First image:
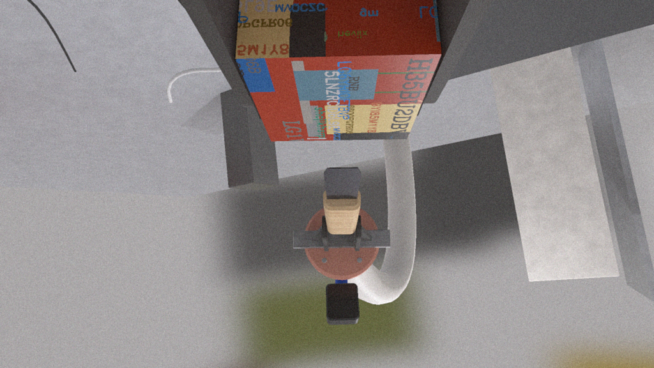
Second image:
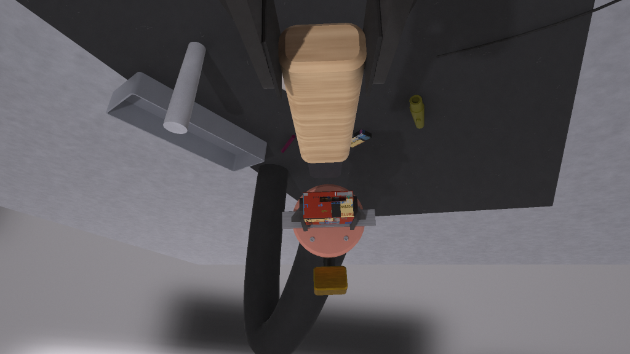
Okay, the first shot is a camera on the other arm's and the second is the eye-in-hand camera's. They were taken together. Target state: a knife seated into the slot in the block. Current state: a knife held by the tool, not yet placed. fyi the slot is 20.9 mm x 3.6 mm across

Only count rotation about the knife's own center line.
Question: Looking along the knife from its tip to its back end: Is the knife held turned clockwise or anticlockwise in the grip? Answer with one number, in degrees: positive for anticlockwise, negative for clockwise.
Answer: 0
